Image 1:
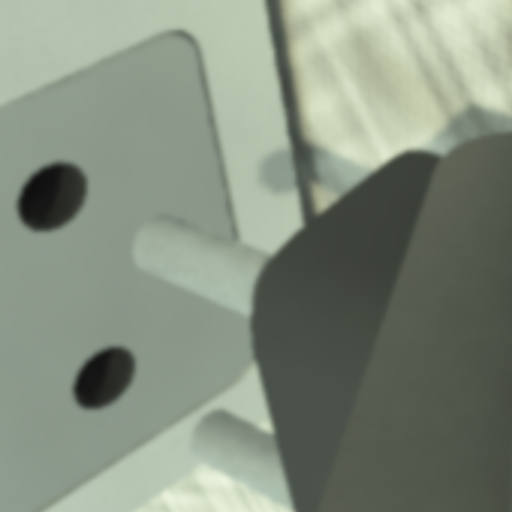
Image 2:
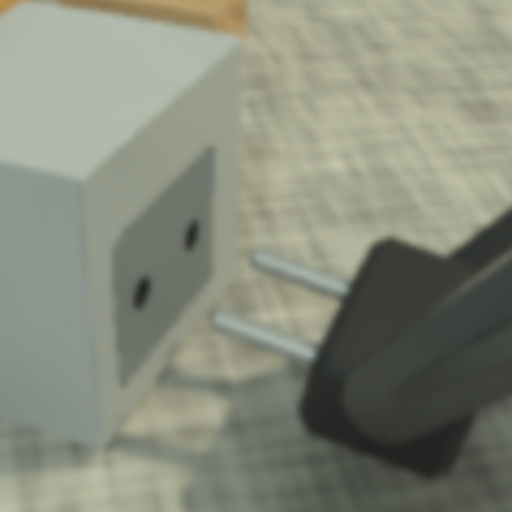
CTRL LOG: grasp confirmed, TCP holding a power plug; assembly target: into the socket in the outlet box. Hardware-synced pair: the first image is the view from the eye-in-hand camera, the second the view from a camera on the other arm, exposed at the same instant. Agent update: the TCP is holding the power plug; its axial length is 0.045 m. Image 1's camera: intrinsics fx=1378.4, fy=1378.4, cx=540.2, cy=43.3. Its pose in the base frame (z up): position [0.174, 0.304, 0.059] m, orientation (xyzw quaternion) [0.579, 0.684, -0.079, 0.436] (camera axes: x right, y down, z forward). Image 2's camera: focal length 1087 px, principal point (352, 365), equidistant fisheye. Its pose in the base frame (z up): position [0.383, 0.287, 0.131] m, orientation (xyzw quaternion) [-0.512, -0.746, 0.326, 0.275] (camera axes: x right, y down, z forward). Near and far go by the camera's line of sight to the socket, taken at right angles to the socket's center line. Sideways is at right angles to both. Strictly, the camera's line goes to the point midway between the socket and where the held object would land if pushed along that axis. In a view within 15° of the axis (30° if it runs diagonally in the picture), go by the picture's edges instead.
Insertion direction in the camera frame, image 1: [-0.72, -0.32, 0.61]
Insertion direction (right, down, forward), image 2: [-0.94, -0.26, 0.20]
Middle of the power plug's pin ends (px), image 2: (234, 286)
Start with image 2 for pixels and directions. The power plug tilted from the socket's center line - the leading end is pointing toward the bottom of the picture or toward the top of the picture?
Up
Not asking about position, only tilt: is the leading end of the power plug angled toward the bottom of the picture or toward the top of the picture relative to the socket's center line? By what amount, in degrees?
Up, 5.4°
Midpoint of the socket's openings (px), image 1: (80, 291)
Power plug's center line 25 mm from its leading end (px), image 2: (371, 337)
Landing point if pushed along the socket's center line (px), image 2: (170, 269)
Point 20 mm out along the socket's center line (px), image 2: (274, 291)
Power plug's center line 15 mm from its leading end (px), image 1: (326, 408)
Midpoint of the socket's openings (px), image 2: (167, 263)
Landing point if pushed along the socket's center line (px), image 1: (96, 273)
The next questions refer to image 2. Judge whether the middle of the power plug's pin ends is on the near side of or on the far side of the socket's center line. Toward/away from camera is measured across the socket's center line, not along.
Far side
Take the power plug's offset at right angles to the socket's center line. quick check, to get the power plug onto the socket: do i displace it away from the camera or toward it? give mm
toward the camera, 1.7 mm
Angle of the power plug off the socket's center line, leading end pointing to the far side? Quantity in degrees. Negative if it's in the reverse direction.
-8.1
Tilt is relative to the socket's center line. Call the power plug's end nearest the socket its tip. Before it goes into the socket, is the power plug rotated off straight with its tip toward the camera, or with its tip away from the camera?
It's rotated with its tip toward the camera.
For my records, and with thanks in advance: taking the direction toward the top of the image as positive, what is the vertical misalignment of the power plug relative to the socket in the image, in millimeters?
-0.8 mm
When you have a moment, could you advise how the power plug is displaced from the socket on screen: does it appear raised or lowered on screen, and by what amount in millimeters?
Lowered, 0.8 mm
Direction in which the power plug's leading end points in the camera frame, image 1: [-0.82, -0.20, 0.53]
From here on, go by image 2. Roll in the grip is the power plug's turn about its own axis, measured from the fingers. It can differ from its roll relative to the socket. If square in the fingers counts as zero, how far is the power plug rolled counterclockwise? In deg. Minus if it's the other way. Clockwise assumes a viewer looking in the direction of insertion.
12.3
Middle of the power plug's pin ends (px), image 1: (181, 340)
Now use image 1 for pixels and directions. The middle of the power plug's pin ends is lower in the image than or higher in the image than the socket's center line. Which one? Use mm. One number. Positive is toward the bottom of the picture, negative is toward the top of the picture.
-1.9
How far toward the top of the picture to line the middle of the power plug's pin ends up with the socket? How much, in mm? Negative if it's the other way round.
-1.9
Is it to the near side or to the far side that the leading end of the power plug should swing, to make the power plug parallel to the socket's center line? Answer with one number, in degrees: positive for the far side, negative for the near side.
1.3
